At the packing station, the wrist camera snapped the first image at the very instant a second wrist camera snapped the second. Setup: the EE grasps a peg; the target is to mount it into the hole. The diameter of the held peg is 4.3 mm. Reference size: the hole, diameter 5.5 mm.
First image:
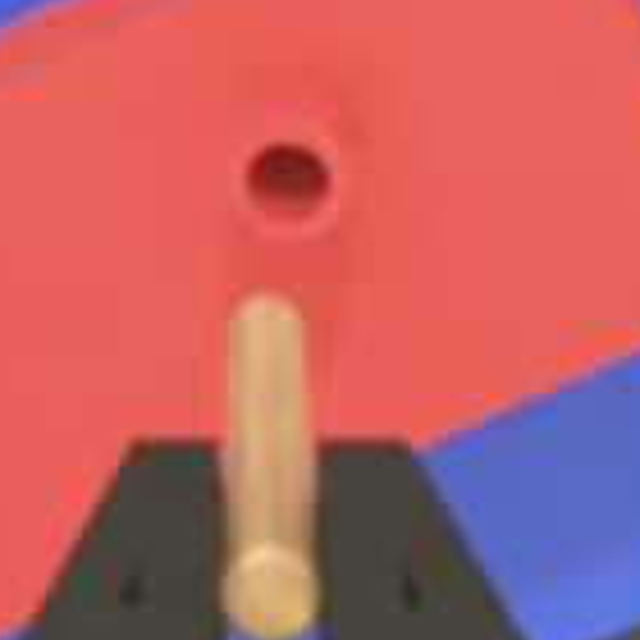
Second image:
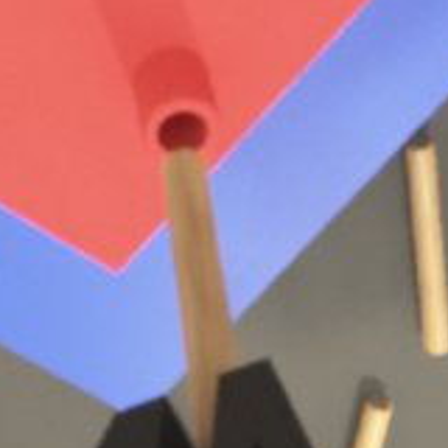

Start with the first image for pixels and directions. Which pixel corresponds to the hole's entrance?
[287, 182]
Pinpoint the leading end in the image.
[267, 330]
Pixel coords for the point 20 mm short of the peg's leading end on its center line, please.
[268, 442]
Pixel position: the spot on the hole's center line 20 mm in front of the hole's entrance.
[264, 312]
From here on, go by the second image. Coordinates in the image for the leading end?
[183, 163]
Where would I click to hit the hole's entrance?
[182, 133]
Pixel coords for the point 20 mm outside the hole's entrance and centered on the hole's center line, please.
[209, 255]
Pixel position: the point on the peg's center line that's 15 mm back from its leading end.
[200, 284]
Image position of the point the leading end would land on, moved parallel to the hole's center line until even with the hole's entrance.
[168, 96]
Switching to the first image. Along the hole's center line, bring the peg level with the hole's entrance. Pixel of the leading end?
[280, 252]
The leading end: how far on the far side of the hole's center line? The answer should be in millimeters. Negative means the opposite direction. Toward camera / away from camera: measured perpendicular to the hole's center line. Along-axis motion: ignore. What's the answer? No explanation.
4.7
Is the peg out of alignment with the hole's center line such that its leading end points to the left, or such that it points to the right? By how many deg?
left, 3°
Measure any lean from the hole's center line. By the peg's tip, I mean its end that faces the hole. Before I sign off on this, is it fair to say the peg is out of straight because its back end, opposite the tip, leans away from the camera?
No
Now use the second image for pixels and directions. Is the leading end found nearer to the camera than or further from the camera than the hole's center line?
nearer
